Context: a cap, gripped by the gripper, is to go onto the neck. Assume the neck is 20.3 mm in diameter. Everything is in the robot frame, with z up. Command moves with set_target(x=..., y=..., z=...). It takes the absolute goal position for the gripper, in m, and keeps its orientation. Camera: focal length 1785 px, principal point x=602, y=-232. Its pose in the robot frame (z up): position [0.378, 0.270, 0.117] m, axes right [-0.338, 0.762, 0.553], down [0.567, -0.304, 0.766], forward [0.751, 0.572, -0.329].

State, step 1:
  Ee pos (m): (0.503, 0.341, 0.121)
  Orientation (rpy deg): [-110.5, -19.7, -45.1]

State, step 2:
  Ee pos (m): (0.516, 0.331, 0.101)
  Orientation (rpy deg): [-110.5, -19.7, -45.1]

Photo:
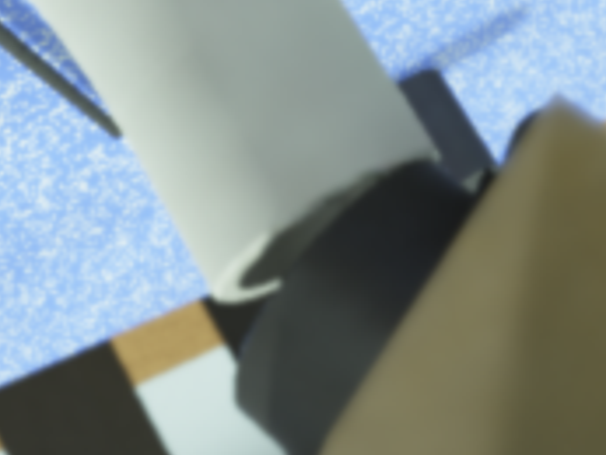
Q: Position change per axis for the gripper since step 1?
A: (0.013, -0.010, -0.020)
